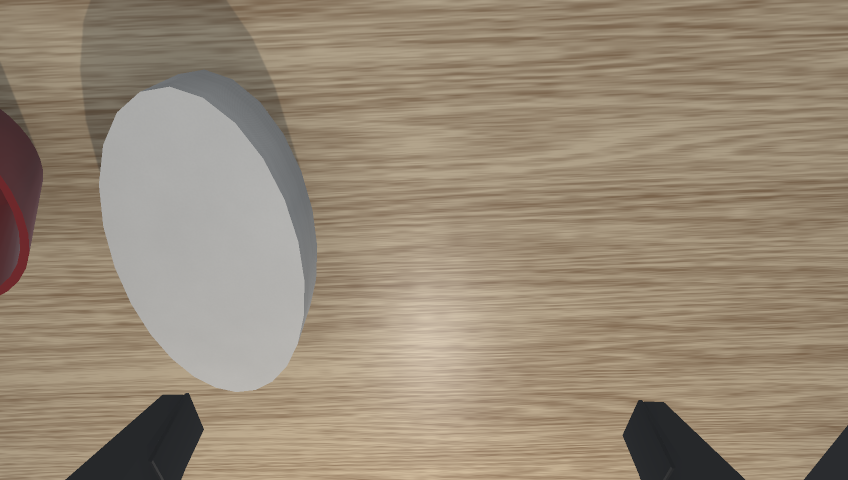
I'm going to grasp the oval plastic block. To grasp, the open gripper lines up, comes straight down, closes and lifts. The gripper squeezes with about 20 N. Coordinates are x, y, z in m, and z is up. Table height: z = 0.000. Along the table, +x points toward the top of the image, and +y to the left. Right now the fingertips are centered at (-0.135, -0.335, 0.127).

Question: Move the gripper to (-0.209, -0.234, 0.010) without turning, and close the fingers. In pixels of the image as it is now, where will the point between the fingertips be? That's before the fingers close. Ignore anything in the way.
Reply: (242, 314)

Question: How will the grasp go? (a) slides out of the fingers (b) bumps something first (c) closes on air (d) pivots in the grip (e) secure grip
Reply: e

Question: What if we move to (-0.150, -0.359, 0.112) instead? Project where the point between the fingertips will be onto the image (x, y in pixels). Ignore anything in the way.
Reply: (498, 401)

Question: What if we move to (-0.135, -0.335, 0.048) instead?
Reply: (418, 240)

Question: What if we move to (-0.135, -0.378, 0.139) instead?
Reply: (607, 460)
